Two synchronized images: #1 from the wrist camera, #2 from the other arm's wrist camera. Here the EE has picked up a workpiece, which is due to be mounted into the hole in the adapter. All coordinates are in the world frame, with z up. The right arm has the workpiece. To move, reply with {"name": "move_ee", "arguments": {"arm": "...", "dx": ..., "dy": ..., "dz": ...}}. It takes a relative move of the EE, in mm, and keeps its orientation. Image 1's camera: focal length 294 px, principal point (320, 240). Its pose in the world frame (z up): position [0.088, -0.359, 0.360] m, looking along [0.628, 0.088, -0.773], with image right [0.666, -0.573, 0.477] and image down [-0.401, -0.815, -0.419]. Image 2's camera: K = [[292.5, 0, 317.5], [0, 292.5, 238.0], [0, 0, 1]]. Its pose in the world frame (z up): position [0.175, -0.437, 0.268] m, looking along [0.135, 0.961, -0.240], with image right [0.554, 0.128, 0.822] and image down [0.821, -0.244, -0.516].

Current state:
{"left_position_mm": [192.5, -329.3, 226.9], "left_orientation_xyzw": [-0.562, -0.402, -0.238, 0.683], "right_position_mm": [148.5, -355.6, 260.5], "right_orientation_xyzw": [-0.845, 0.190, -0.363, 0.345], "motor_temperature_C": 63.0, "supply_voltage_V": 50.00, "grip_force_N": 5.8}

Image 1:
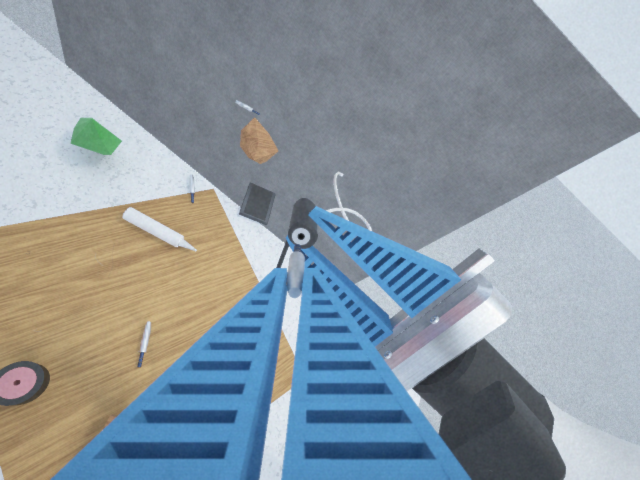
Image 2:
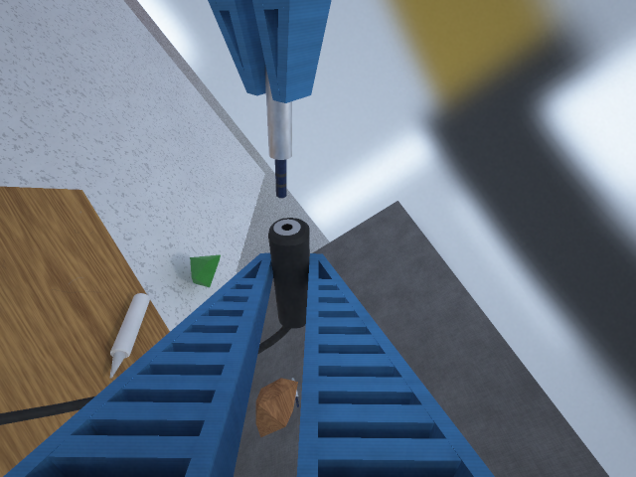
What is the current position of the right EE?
[148.5, -355.6, 260.5]
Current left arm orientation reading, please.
[-0.562, -0.402, -0.238, 0.683]
